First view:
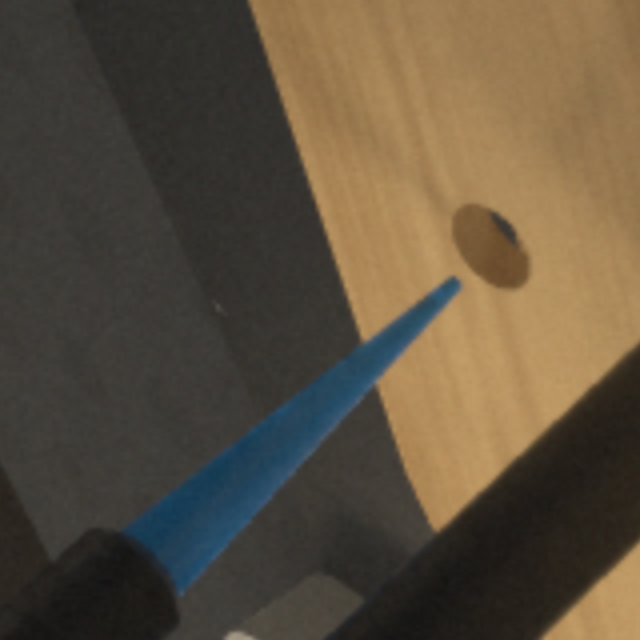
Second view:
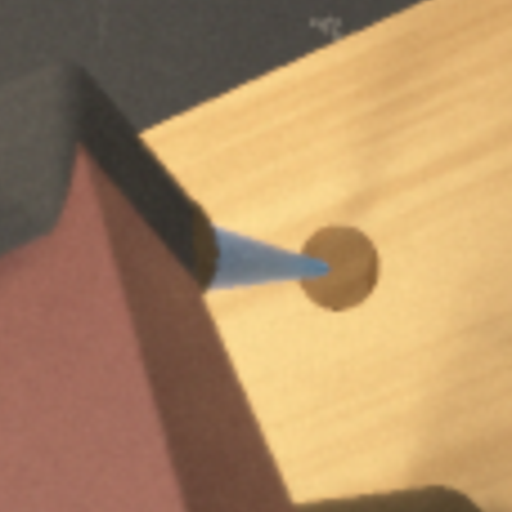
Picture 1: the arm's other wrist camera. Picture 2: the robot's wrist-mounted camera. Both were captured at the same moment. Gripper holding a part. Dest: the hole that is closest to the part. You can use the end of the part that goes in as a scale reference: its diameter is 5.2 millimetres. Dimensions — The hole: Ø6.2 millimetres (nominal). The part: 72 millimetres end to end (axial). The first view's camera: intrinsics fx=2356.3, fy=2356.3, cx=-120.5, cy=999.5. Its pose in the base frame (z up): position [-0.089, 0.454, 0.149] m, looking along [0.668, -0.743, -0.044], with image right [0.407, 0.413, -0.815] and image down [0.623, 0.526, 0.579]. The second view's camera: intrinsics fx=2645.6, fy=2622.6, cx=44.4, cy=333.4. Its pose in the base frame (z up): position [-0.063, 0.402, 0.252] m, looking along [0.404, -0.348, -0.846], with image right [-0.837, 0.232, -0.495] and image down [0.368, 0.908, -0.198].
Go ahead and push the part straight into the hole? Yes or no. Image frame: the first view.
Yes. It's lined up and straight, so slide it straight in.
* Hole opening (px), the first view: (490, 247)
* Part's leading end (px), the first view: (455, 283)
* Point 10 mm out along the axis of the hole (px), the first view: (379, 349)
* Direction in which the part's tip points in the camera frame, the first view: [0.71, -0.67, 0.19]
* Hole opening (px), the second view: (338, 267)
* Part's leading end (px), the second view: (322, 269)
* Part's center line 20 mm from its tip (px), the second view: (211, 258)
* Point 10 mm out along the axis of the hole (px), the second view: (287, 262)
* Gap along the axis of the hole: 3 mm
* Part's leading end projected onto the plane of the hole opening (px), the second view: (339, 270)
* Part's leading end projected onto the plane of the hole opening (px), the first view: (493, 248)
